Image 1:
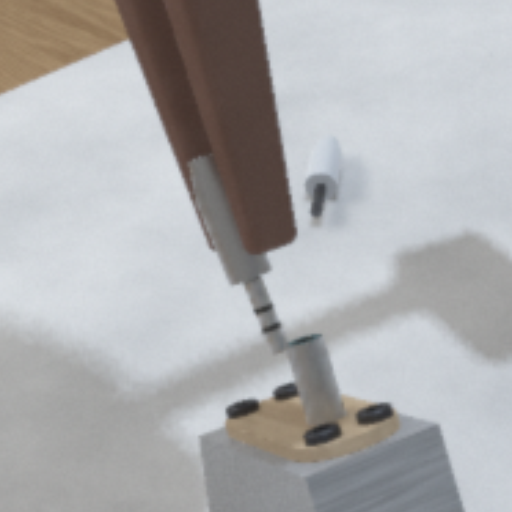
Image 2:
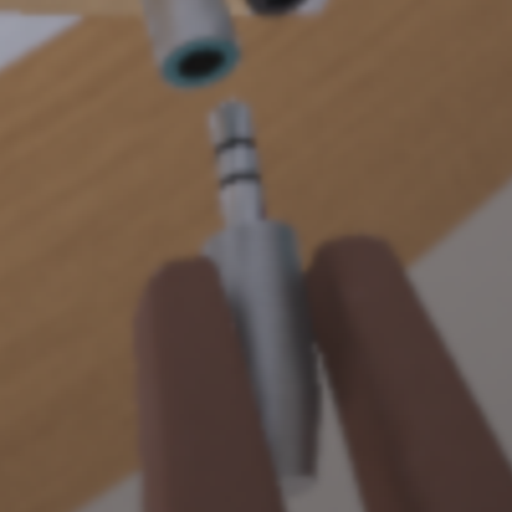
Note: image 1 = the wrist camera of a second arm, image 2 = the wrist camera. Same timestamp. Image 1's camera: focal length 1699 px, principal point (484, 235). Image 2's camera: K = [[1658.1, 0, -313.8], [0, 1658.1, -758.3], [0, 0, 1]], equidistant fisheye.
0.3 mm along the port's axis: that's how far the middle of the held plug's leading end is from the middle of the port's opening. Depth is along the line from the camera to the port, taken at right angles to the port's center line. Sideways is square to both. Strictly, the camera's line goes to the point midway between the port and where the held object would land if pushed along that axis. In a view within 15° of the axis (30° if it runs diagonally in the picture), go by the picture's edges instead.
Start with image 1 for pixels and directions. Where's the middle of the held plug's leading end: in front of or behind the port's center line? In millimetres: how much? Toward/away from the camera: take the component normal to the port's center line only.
6.2 mm in front
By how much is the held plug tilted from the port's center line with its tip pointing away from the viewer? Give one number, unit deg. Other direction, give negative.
-2.2
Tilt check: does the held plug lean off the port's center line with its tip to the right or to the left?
right
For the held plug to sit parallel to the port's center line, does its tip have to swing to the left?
yes
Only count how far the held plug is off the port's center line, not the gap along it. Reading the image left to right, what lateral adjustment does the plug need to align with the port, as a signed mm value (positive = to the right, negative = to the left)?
+4.3 mm
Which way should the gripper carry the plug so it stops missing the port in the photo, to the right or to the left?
It should carry it to the right.
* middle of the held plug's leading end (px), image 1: (281, 351)
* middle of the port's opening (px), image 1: (303, 340)
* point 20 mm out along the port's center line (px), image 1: (271, 233)
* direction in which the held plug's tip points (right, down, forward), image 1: [0.35, 0.93, 0.12]
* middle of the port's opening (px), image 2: (200, 63)
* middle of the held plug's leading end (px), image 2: (228, 108)
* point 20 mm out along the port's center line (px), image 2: (252, 256)
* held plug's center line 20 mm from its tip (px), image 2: (258, 306)
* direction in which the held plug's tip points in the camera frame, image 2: [0.09, -0.43, 0.90]
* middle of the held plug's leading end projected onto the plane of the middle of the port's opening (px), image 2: (228, 106)
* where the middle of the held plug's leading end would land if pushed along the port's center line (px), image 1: (281, 353)
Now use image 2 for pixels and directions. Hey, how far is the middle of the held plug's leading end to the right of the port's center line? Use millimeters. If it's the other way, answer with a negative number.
1.3
